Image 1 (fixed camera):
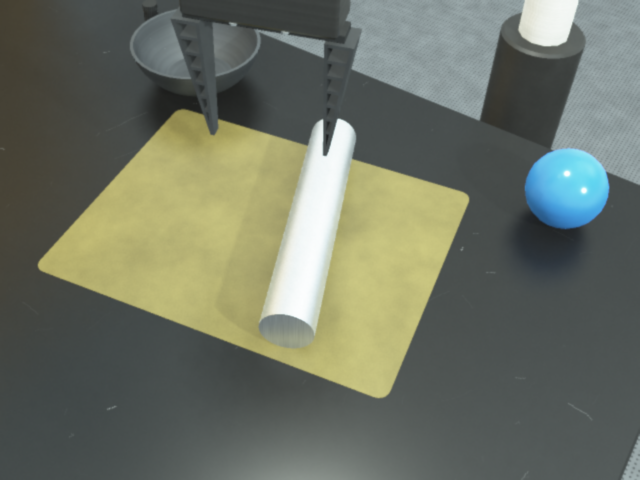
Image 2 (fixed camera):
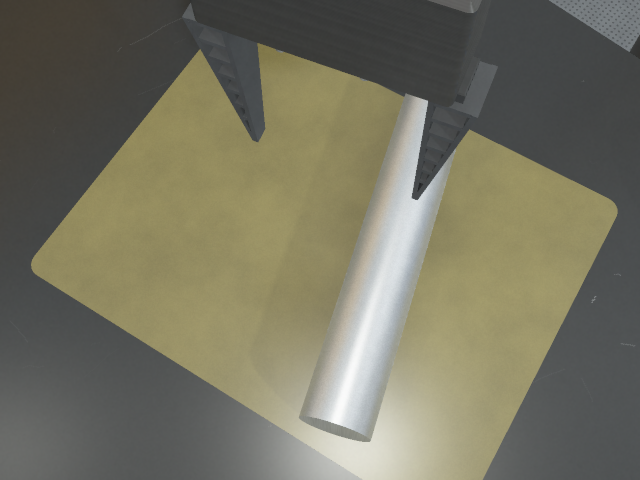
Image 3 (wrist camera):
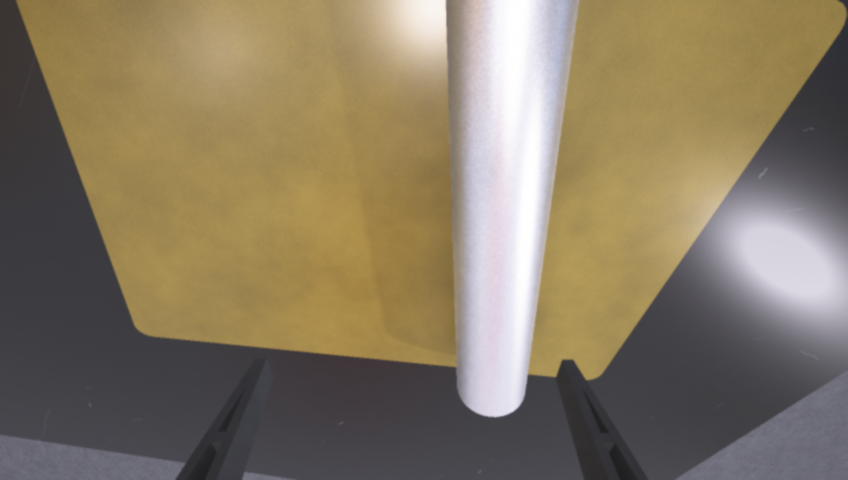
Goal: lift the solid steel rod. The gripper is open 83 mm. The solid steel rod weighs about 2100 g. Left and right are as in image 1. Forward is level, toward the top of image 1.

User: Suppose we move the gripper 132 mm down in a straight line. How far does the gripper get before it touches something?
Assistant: About 52 mm
